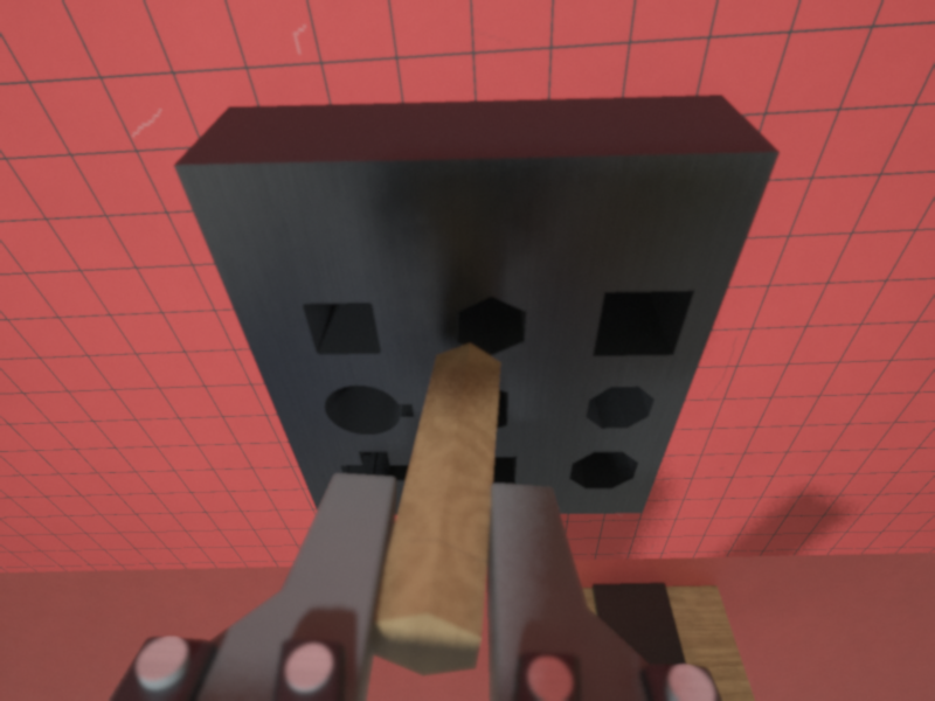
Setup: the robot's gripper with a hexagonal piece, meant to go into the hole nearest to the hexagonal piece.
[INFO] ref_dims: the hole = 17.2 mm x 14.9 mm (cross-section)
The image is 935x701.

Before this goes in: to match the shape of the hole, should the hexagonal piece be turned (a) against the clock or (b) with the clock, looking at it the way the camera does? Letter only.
a

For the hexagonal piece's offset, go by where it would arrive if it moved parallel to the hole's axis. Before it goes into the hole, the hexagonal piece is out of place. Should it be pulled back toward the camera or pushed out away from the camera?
Pulled back

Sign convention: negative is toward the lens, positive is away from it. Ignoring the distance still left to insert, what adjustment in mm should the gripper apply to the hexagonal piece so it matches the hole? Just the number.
-7

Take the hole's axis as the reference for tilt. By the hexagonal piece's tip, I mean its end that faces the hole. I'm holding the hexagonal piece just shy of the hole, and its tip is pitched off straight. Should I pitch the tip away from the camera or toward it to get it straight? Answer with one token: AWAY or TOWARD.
TOWARD

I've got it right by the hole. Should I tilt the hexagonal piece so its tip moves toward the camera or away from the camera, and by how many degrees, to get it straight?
Tip toward the camera, 9°

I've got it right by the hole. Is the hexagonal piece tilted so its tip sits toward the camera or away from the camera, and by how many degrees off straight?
Tip away from the camera, 9°

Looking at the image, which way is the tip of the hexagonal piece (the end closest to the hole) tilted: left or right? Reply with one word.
right

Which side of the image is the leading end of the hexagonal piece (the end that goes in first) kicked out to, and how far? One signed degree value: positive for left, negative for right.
-5°

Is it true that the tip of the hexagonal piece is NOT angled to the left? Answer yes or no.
yes

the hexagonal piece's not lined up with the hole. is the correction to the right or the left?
to the right
